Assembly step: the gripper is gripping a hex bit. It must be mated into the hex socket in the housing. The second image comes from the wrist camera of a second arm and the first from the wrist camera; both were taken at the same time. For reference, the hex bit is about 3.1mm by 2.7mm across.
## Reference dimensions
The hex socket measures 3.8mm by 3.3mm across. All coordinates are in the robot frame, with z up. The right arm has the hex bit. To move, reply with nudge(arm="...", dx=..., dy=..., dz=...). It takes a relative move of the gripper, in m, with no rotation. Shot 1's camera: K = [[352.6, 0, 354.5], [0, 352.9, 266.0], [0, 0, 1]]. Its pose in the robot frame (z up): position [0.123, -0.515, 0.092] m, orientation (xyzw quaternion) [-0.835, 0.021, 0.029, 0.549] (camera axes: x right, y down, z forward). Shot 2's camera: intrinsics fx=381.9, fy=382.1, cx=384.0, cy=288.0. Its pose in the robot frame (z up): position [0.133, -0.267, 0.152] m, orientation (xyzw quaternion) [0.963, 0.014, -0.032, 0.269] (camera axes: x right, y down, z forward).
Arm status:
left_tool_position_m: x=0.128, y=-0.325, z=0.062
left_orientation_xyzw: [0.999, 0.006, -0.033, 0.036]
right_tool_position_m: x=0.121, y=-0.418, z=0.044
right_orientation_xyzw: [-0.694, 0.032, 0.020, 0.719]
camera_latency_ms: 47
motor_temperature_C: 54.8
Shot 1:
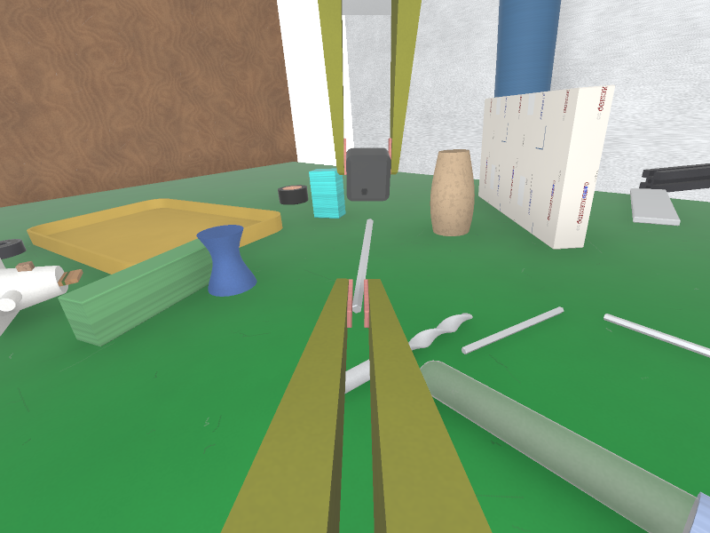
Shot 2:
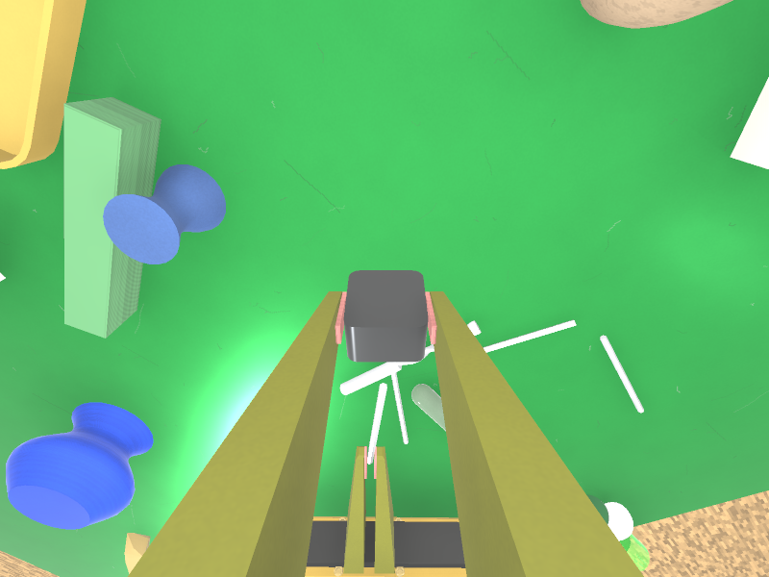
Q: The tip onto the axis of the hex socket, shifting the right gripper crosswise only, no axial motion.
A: nudge(arm="right", dx=-0.001, dy=0.000, dz=0.001)
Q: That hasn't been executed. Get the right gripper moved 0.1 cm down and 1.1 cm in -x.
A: nudge(arm="right", dx=-0.011, dy=0.000, dz=-0.001)
